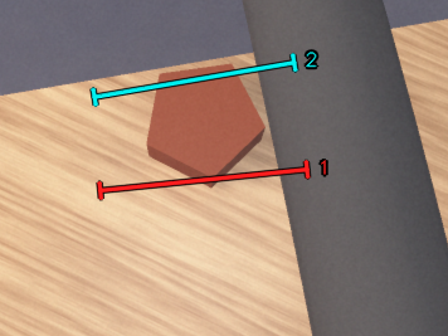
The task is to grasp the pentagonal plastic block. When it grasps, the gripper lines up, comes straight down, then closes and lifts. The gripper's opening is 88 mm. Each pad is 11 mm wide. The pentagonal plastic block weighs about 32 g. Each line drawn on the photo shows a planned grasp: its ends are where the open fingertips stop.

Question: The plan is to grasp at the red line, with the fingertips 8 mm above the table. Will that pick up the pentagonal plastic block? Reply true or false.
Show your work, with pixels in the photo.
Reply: Open fingertips: (100, 190) and (307, 169)
Way in: clear.
The fingers overlap it by 14 mm from their tips.
They meet a corner or a slope.
That's too steep for friction to hold.
Answer: false
